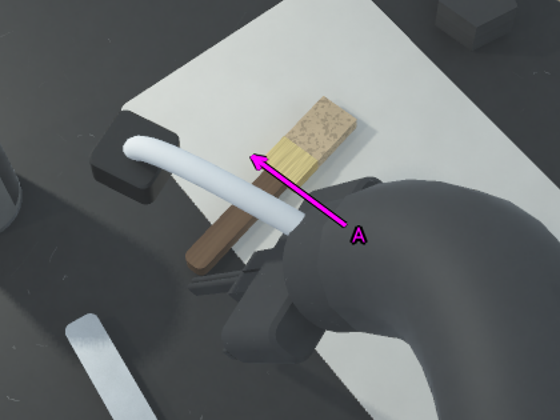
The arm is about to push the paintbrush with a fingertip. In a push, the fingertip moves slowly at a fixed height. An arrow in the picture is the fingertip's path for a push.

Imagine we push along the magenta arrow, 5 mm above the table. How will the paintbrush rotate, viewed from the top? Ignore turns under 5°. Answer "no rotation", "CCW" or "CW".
CCW
